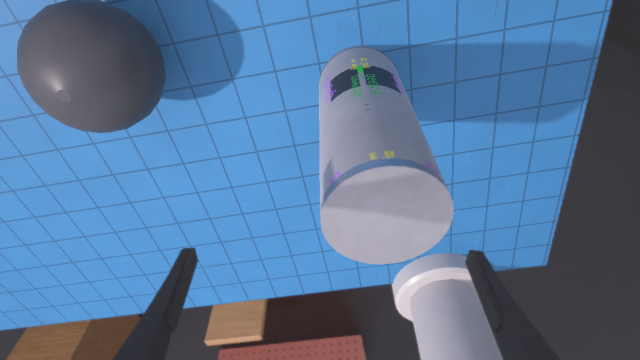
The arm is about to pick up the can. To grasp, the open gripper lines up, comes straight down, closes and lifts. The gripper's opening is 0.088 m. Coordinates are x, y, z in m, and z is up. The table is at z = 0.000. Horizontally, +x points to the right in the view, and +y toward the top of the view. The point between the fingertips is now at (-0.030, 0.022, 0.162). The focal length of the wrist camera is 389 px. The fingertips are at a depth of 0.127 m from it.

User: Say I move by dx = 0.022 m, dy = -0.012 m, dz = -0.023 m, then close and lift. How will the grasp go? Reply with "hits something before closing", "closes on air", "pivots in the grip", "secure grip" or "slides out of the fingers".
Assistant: closes on air
